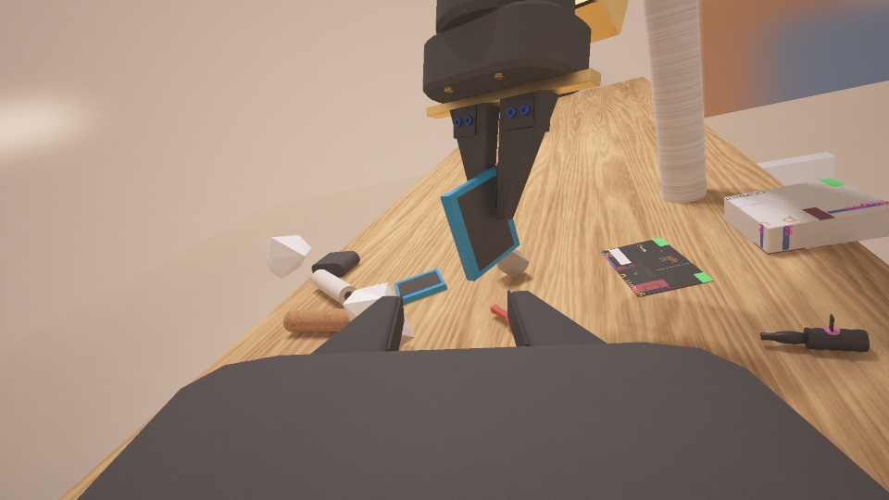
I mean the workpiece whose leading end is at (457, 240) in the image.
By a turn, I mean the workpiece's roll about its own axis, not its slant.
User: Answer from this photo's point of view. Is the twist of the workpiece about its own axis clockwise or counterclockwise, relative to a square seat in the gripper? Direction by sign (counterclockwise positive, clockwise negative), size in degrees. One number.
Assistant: 2
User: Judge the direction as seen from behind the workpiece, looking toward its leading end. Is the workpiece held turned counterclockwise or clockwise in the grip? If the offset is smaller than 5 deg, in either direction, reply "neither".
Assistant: neither
